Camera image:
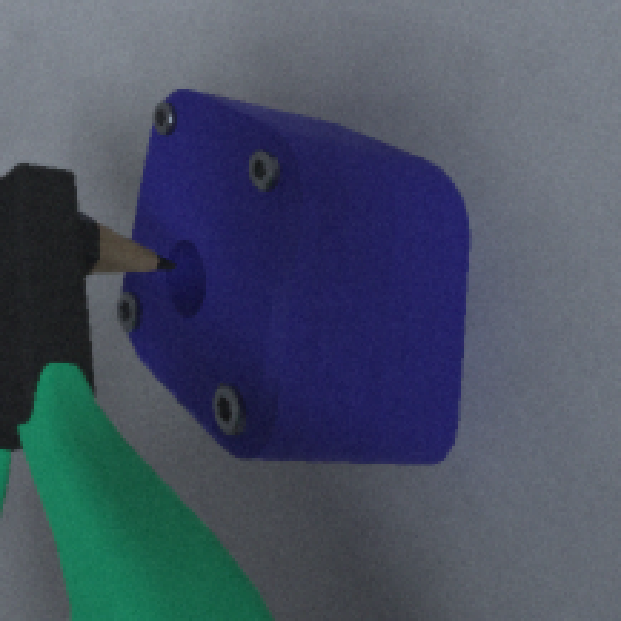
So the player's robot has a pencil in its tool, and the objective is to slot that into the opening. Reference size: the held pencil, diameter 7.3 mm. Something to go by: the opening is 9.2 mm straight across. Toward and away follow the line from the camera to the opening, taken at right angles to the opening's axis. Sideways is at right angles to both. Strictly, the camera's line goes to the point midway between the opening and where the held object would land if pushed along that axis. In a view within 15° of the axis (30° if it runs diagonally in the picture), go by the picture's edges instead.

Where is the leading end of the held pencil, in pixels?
(174, 266)
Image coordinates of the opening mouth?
(185, 277)
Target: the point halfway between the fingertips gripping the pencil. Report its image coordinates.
(7, 197)
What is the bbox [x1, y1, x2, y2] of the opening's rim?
[166, 239, 206, 317]
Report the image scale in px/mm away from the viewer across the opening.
4.4
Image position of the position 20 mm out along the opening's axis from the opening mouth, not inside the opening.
(70, 262)
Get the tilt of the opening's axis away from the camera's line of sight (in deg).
51.1°
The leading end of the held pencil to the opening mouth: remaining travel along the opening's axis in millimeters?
6 mm
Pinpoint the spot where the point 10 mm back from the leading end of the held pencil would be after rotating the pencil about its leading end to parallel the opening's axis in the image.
(114, 258)
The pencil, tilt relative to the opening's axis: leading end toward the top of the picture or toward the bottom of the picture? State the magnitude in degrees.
down, 3.2°
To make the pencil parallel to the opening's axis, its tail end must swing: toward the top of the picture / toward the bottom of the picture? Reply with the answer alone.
down
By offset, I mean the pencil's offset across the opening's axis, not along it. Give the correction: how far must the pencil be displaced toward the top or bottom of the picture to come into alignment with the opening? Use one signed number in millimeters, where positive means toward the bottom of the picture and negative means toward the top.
+1 mm
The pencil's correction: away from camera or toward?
Away from the camera.
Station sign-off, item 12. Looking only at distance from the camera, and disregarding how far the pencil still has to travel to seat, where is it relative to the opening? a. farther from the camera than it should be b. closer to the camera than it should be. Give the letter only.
b
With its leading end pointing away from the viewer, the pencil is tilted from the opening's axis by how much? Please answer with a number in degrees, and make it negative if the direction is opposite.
8.8
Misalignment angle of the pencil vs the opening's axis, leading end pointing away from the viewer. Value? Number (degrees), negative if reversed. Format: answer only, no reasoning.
8.8
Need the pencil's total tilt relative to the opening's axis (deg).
9.4°
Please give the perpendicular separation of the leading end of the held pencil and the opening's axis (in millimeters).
6 mm
